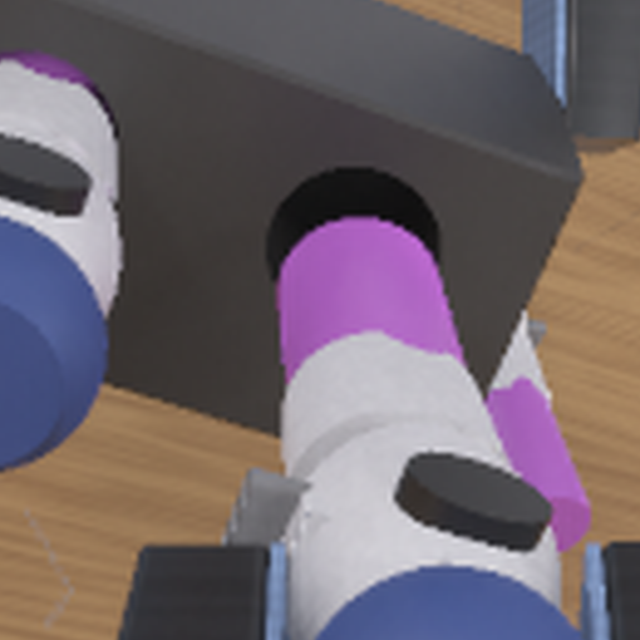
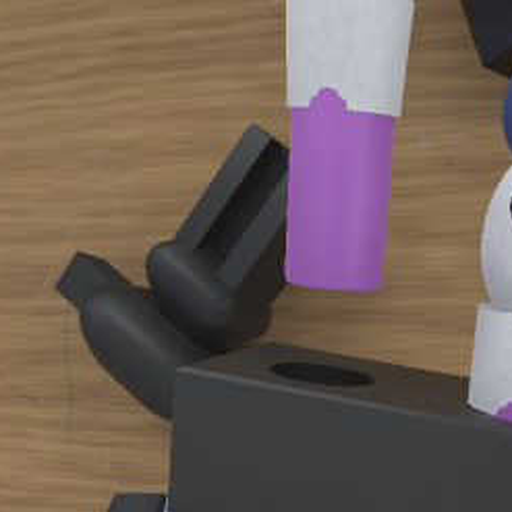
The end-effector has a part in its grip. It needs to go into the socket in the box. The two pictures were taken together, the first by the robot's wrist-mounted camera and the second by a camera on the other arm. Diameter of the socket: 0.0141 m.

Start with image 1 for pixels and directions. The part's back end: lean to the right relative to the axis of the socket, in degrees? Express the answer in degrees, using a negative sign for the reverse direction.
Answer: 3
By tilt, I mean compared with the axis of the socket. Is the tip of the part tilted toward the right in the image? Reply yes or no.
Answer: no
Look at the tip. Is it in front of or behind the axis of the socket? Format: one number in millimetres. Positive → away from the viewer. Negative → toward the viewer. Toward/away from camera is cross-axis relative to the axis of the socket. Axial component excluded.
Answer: -1.9
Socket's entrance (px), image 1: [353, 250]
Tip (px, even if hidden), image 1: [357, 292]
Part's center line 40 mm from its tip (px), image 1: [416, 569]
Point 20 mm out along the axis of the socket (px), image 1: [363, 363]
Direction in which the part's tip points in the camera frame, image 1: [-0.12, -0.54, 0.83]
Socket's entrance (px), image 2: [322, 374]
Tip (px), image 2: [333, 284]
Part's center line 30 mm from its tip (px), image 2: [348, 20]
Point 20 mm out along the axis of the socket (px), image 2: [339, 218]
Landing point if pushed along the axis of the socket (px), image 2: [323, 376]
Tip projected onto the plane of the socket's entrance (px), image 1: [352, 228]
